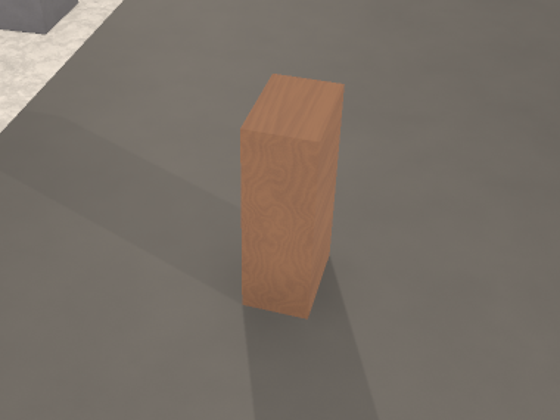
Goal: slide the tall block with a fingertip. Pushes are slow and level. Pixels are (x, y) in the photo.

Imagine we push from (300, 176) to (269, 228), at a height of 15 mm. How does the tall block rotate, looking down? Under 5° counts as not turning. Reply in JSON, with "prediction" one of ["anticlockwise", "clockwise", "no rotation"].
{"prediction": "anticlockwise"}

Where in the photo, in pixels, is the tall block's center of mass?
(290, 199)

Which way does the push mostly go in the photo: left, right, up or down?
down
